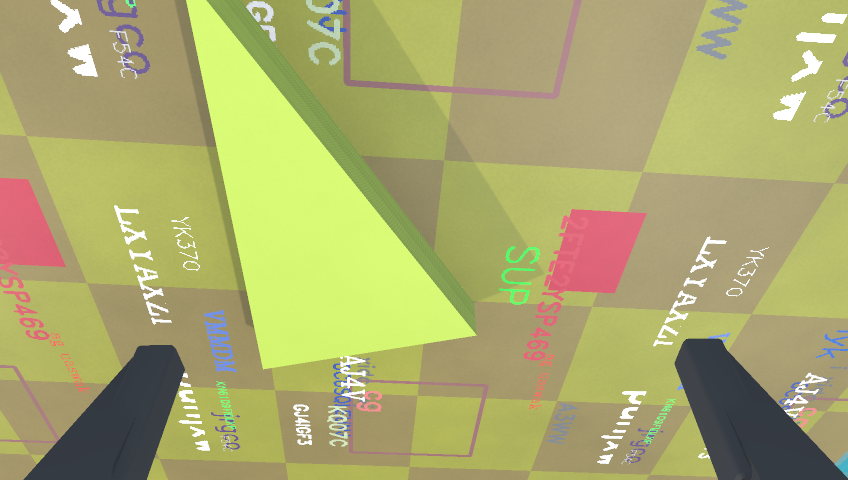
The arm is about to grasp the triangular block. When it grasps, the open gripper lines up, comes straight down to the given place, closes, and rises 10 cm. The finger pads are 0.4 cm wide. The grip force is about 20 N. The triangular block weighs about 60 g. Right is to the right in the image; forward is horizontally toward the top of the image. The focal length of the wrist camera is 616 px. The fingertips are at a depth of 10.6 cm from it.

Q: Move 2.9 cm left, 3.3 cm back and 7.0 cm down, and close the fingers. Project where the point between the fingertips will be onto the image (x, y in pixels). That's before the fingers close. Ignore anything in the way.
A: (326, 232)

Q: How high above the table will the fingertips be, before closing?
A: 0.7 cm

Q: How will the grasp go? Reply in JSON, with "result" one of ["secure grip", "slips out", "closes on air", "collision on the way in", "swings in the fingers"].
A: {"result": "secure grip"}
